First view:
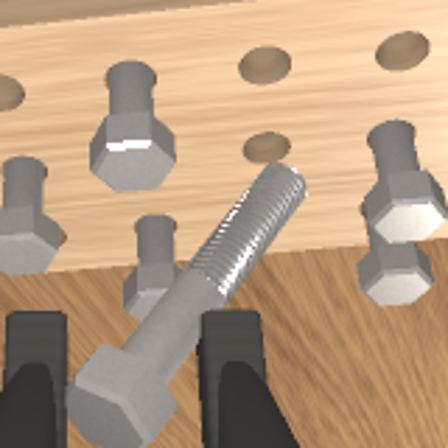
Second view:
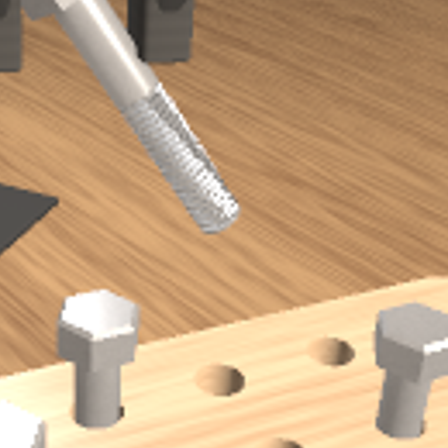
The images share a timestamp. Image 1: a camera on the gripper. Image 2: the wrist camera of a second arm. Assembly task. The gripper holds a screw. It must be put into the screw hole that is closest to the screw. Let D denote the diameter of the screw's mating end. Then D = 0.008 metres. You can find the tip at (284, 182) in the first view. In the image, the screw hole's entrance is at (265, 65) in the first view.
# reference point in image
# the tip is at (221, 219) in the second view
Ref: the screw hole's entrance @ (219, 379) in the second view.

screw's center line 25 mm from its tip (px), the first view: (207, 283)
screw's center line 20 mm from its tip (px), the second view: (160, 127)

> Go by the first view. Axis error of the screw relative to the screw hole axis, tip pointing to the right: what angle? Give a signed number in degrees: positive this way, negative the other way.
30
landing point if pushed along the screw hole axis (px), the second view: (208, 363)
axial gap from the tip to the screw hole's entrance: 30 mm

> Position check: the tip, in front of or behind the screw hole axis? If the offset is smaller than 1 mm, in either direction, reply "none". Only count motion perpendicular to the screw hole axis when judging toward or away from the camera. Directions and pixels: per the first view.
in front
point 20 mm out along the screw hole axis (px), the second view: (228, 286)
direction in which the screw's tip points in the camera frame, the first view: [0.52, -0.64, 0.57]

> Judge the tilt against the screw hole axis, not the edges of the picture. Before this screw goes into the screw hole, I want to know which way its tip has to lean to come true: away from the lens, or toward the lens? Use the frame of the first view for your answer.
Toward the lens

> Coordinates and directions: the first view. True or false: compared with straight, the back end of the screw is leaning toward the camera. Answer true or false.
true
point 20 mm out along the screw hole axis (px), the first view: (276, 153)
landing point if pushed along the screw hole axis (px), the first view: (266, 44)

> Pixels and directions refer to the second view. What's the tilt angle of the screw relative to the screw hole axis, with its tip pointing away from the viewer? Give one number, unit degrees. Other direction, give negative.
6

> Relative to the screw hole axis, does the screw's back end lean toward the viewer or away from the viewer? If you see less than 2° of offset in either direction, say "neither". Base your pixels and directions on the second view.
toward
